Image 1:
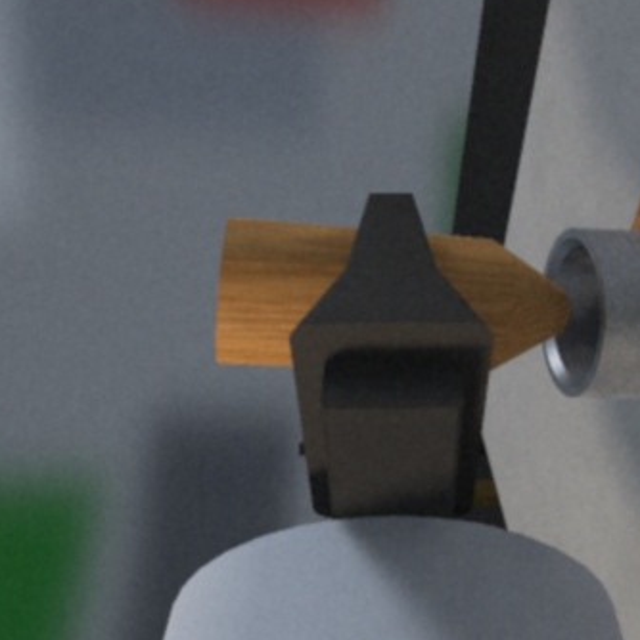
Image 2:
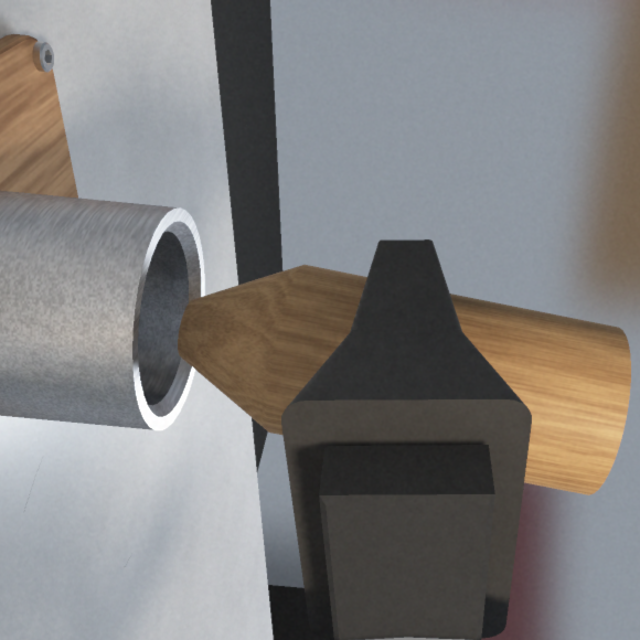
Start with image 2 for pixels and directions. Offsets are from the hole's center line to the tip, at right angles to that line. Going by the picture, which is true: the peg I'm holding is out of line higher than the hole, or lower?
lower
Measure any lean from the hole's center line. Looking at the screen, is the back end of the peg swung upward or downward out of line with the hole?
downward
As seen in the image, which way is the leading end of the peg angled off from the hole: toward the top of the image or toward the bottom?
top
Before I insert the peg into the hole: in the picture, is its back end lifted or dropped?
Dropped
